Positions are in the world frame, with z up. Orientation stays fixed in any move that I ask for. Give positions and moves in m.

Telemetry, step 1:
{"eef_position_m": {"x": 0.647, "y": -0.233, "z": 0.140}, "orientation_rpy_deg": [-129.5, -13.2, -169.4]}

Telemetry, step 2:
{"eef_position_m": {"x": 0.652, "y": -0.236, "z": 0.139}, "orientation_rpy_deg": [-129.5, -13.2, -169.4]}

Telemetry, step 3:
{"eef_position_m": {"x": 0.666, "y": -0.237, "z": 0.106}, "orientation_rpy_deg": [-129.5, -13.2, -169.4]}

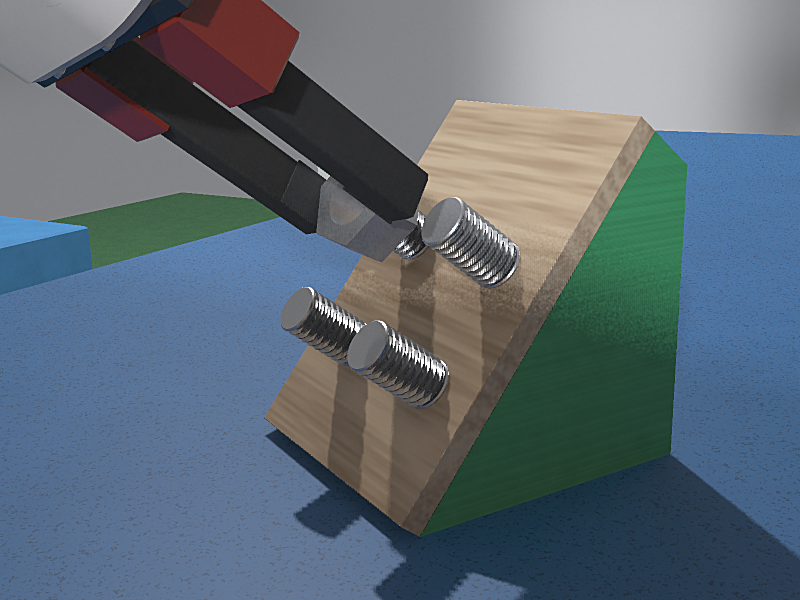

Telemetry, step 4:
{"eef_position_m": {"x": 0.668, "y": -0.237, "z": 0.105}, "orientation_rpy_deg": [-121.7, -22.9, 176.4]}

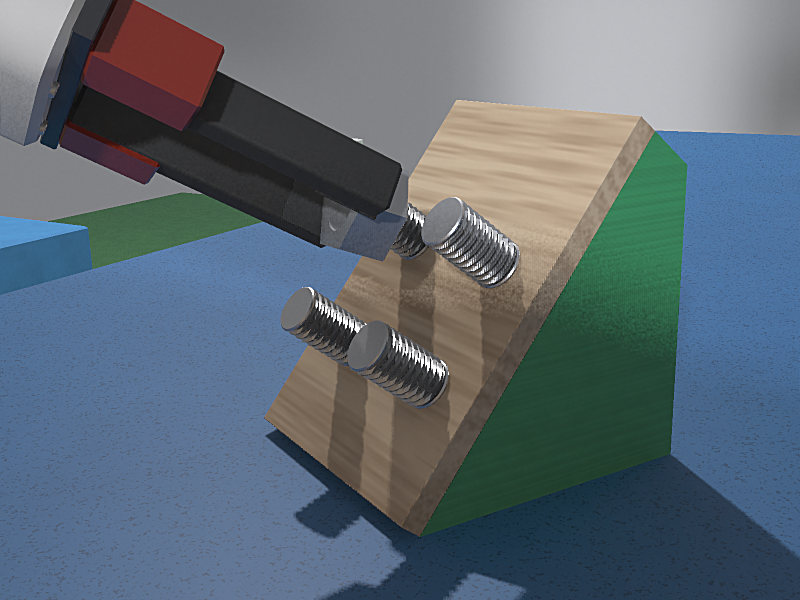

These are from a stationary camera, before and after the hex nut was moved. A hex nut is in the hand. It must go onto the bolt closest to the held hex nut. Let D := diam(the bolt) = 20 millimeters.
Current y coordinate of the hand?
-0.237
